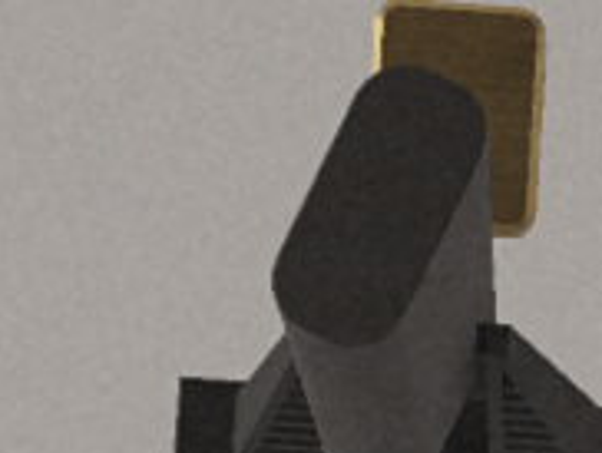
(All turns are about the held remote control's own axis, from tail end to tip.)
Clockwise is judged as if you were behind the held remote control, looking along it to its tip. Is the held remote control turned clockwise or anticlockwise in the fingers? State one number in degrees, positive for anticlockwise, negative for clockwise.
22

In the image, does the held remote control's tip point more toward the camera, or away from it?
Toward

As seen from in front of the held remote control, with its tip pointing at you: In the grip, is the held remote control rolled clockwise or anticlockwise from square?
Clockwise

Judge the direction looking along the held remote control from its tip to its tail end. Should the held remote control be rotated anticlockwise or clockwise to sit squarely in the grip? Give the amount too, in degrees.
Anticlockwise, 22 degrees
